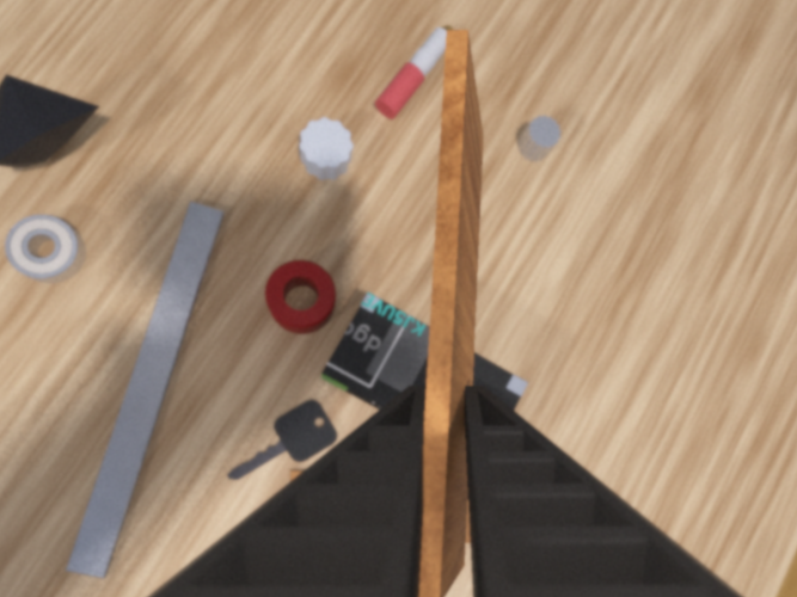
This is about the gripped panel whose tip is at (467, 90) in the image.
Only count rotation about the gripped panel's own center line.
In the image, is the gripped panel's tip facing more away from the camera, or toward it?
away
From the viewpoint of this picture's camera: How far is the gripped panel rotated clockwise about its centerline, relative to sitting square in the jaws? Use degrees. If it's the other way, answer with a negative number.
-7
